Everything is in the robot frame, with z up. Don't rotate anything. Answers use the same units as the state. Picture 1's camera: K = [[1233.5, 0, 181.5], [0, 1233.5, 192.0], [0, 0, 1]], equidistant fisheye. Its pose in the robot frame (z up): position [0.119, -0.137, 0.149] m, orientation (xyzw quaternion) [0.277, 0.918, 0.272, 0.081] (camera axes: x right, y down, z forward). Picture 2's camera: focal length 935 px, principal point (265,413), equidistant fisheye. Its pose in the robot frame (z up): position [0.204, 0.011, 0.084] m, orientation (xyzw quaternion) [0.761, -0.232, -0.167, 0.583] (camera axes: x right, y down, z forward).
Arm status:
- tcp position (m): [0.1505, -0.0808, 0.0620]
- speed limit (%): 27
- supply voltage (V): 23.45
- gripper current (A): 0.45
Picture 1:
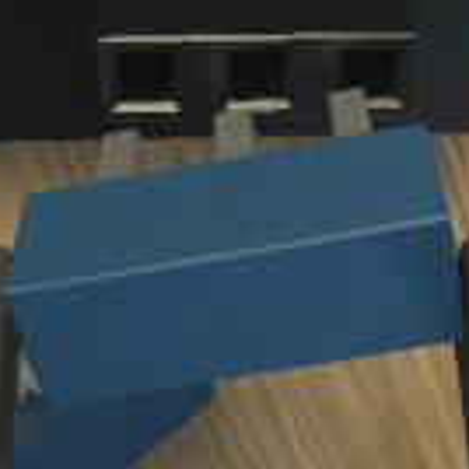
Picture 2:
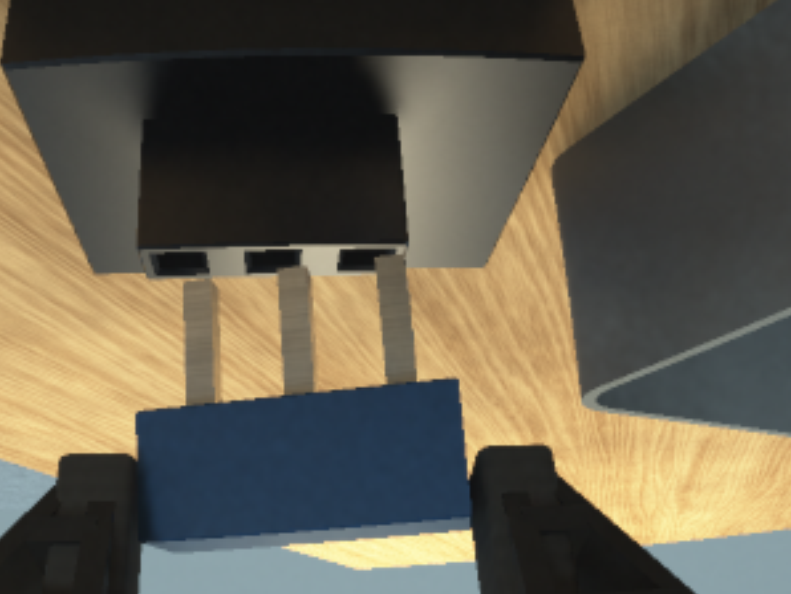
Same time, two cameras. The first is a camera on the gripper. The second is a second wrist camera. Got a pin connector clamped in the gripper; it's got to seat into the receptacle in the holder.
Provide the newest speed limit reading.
27%
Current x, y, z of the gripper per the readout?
[0.1505, -0.0808, 0.0620]
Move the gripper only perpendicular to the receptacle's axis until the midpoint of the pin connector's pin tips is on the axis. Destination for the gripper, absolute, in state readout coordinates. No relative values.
[0.1463, -0.0826, 0.0620]
